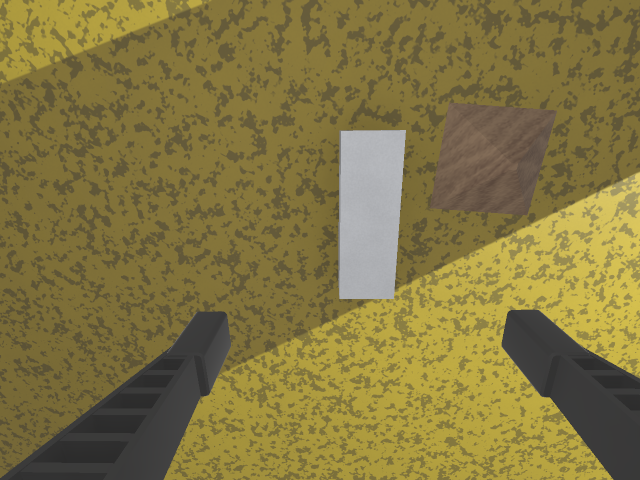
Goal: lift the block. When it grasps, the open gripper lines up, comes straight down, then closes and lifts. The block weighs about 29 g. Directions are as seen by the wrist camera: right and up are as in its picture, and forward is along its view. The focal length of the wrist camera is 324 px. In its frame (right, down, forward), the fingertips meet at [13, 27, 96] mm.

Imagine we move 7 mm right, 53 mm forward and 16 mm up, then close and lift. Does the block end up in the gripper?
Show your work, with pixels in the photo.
Open fingertips: [275, 263] and [452, 261]
Their height above the table: 8 mm
Way in: clear.
The fingers overlap it by 11 mm from their tips.
Width at the pads: 23 mm
Once gripped, the pads press on it head-on.
Weight: about 29 g
Center of mass: [367, 216], 23 mm horizontally from the middle of where it's gripped
The pads can hold that.
Answer: Yes.

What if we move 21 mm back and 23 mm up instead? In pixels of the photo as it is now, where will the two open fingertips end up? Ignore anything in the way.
[205, 255] and [555, 251]

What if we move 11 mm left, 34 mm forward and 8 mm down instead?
[225, 326] and [427, 325]
